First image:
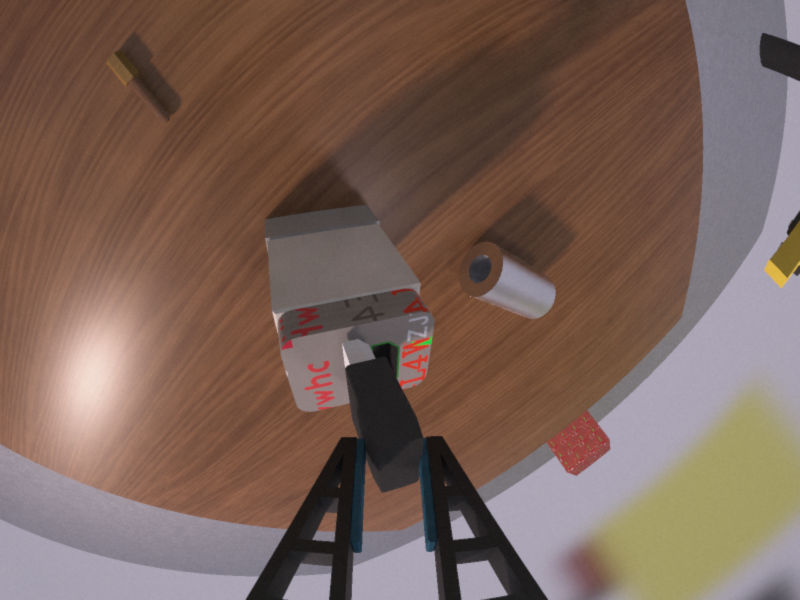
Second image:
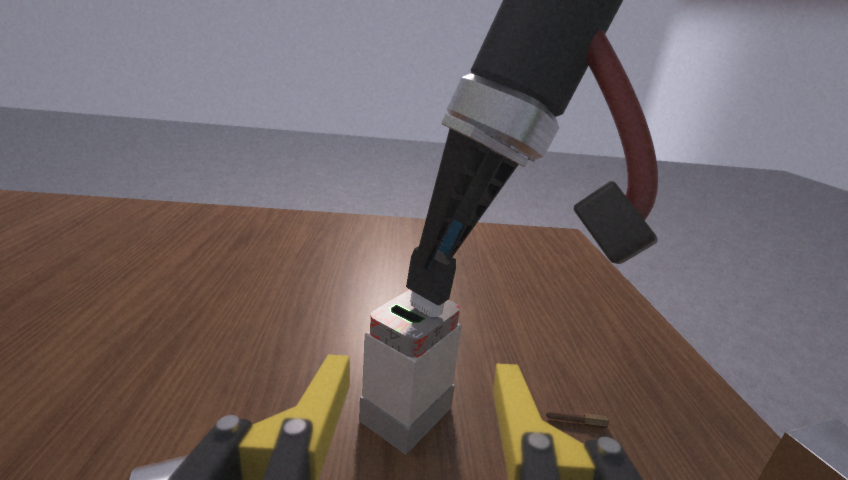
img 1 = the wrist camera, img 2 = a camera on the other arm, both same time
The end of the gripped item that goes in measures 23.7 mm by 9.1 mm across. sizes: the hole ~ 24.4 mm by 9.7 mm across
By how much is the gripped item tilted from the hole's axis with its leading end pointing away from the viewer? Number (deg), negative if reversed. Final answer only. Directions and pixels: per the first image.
5

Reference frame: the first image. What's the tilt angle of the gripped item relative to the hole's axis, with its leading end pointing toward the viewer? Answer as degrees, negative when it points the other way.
-5

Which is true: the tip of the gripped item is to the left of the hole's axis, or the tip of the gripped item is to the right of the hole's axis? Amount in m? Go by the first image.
left, 0.0092 m

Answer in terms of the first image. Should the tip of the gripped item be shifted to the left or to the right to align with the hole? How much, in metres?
right, 0.0092 m

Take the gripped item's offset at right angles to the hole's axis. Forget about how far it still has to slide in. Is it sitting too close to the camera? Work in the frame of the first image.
Yes

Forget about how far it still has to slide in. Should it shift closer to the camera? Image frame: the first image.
No

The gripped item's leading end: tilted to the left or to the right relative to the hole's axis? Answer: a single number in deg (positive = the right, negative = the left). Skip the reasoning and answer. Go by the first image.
-1
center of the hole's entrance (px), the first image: [385, 366]
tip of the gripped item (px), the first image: [357, 365]
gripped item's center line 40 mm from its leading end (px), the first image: [397, 460]
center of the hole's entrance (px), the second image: [405, 314]
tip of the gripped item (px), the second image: [424, 308]
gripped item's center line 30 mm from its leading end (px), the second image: [431, 270]
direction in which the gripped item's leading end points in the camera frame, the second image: [-0.16, 0.88, 0.44]
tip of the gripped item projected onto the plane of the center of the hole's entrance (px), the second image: [424, 311]
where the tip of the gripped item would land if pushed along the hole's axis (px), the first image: [355, 359]
